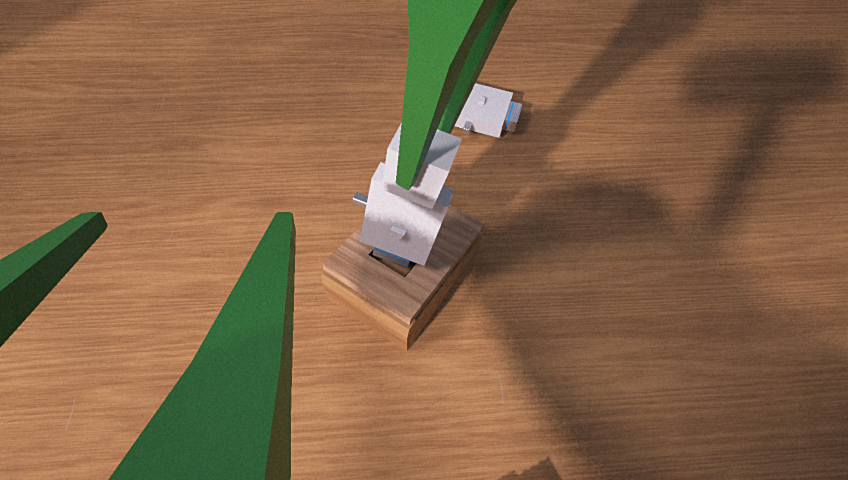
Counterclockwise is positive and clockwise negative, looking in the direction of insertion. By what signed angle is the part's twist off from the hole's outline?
+16°

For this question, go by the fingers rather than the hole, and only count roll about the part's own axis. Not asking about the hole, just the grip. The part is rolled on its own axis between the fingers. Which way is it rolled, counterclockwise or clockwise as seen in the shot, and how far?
Counterclockwise, 11°

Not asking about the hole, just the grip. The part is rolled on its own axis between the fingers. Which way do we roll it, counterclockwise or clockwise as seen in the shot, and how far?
Clockwise, 11°

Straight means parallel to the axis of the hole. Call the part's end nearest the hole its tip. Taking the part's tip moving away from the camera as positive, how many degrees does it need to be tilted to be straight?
-2°

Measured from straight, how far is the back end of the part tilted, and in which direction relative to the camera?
2°, toward the camera

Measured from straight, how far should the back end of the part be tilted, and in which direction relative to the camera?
2°, away from the camera

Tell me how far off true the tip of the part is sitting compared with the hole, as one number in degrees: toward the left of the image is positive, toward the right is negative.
5°

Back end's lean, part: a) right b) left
a

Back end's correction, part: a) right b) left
b

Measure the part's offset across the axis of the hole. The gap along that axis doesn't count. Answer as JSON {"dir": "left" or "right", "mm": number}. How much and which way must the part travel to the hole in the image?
{"dir": "right", "mm": 0.7}

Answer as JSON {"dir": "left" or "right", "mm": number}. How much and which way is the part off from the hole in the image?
{"dir": "left", "mm": 0.7}
